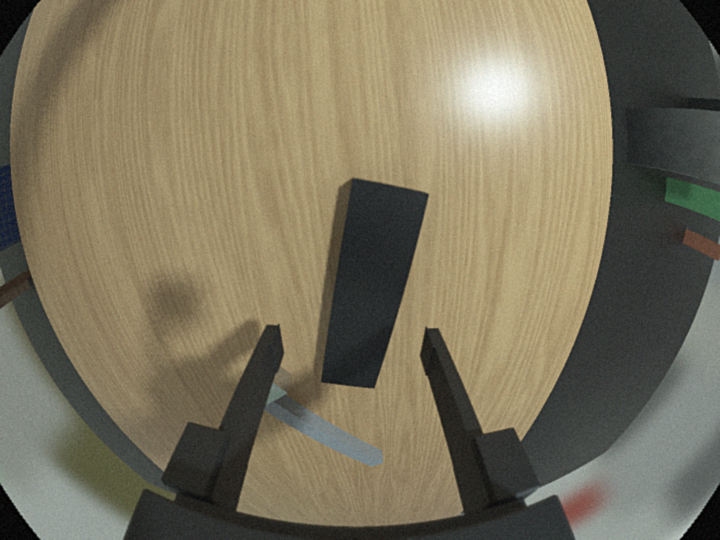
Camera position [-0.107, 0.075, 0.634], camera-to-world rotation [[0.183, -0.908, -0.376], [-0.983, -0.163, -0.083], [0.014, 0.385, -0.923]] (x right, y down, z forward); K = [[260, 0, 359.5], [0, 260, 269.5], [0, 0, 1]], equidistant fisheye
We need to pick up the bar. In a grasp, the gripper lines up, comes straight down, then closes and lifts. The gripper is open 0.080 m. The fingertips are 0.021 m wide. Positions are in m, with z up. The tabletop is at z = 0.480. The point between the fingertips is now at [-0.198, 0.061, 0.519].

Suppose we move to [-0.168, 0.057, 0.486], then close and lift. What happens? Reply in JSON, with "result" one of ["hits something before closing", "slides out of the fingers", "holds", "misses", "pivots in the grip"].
{"result": "holds"}

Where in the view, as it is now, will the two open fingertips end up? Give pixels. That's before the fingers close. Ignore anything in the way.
[302, 270] and [428, 273]

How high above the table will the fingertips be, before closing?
0.006 m
